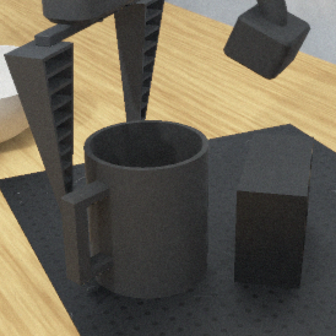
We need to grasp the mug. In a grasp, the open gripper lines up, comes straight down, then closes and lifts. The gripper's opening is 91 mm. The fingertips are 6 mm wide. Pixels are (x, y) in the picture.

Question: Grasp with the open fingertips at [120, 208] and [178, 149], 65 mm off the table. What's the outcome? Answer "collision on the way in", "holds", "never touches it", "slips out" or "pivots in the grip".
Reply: holds
